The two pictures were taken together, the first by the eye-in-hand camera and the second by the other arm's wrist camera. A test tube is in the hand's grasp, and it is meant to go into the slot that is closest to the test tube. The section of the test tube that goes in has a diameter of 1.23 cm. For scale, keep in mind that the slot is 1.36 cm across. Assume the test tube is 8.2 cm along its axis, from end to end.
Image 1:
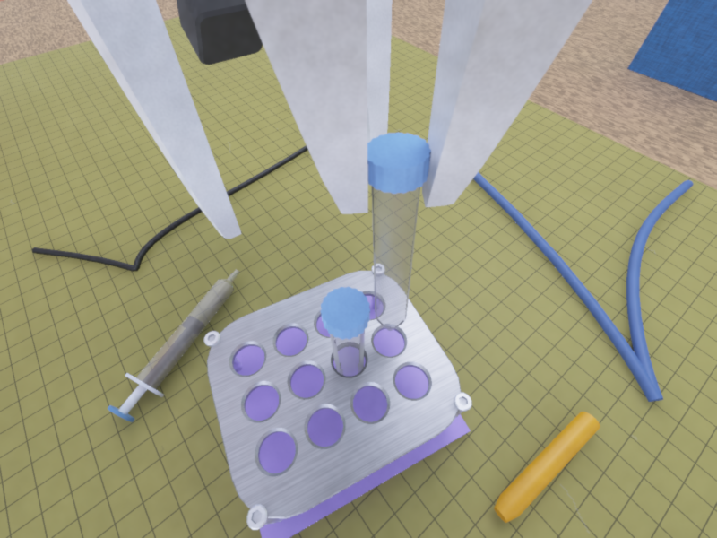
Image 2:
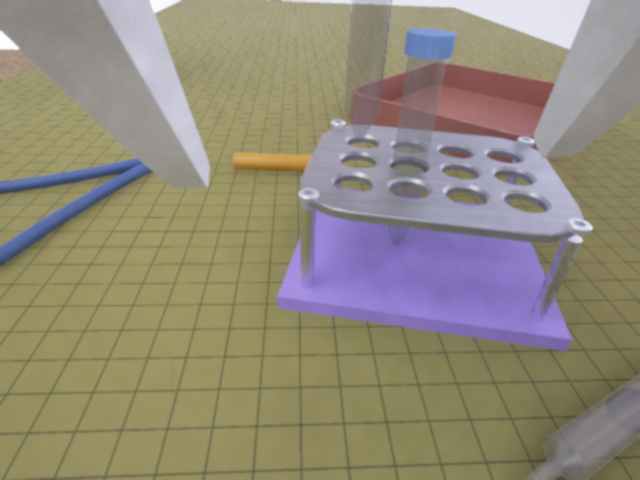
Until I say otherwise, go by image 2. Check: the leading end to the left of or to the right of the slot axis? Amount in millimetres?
left, 0.7 mm

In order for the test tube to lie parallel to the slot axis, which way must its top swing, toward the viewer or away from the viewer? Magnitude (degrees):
away, 5°

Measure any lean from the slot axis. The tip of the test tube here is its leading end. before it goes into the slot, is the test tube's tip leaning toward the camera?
no

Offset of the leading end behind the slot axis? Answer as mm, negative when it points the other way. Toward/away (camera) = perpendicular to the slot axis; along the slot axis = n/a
-1.5

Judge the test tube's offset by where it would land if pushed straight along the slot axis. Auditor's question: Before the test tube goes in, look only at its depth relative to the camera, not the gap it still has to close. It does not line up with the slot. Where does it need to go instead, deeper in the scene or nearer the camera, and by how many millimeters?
Deeper in the scene, 1.5 mm
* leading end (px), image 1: [390, 327]
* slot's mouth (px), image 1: [389, 340]
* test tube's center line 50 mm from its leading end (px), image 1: [393, 244]
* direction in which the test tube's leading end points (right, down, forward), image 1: [0.06, 0.65, 0.76]
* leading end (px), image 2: [359, 138]
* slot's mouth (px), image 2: [359, 159]
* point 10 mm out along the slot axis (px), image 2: [361, 134]
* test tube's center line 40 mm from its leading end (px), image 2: [369, 18]
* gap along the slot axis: 9.1 mm
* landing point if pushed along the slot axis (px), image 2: [357, 161]
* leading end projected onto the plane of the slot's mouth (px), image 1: [388, 336]

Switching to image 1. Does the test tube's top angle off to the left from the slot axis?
yes

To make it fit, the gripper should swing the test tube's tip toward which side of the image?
Left
